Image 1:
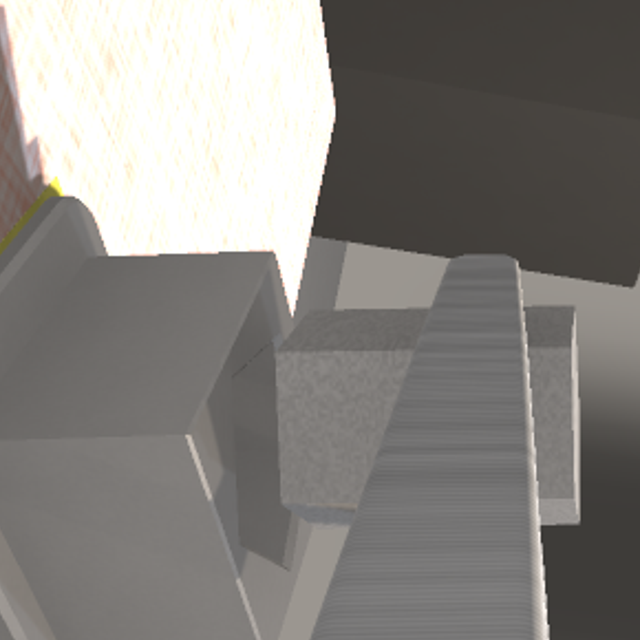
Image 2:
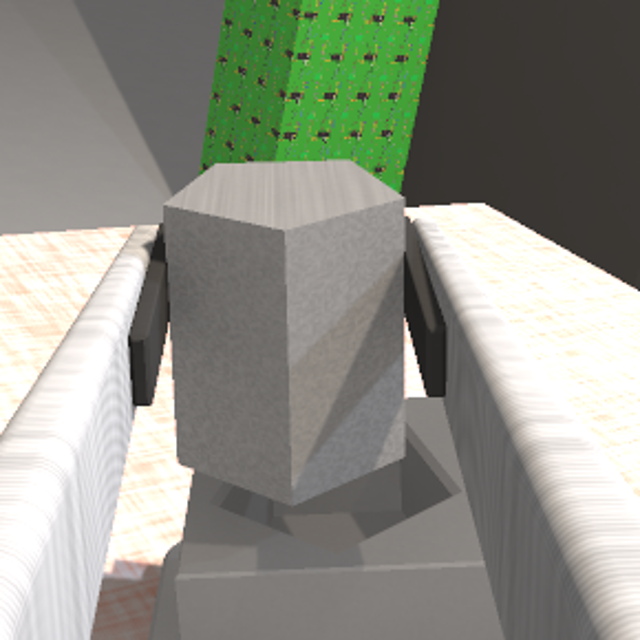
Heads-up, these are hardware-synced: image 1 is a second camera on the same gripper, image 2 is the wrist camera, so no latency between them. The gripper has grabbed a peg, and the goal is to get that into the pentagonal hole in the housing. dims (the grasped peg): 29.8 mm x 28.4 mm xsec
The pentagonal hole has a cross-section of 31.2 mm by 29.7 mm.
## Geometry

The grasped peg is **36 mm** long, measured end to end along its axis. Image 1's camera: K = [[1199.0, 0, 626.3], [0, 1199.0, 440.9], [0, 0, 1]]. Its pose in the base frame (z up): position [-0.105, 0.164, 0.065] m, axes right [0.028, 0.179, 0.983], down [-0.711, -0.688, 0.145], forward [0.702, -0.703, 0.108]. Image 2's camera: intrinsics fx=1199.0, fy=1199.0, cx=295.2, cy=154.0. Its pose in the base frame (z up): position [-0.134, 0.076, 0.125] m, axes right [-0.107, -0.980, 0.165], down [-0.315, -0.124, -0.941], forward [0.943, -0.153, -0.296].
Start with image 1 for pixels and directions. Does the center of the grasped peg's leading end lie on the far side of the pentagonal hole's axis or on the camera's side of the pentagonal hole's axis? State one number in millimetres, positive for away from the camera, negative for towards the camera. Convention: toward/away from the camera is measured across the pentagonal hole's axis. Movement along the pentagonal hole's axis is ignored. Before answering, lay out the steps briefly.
Image 1: leading end at [304, 422], pentagonal hole at [273, 454]
Image 2: leading end at [290, 441], pentagonal hole at [334, 474]
Let g be the gap along the axis, d the offset away from image 1's camera, and s the offset downward in image 1
s ≈ -4.2 mm
In image 1 it looks 4.1 mm out along the axis: 0.95 g + 0.31 d = 4.1
In image 2 it looks -5.7 mm across the axis (right is positive): 0.62 d + 0.78 s = -5.7
Solving: g = 5.6 mm, d = -3.9 mm
Answer: -3.9

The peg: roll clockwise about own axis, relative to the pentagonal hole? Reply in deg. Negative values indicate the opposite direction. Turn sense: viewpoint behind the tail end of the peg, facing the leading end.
-2

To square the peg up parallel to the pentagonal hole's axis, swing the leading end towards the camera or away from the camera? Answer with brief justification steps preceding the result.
If it were straight, the peg would be seen about 73° from end-on
It's seen about 76° from end-on
Its tail end leans 76 - 73 = 3° away from the camera, so its leading end points towards the camera
Answer: away
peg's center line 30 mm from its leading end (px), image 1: [532, 418]
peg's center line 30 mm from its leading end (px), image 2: [284, 232]
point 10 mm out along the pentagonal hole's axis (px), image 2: [330, 409]
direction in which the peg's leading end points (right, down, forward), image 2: [0.02, 0.96, 0.27]
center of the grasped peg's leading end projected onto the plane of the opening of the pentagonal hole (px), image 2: [293, 478]
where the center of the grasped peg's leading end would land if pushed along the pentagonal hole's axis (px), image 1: [262, 423]

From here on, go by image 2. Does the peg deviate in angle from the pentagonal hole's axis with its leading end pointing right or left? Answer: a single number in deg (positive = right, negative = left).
-2
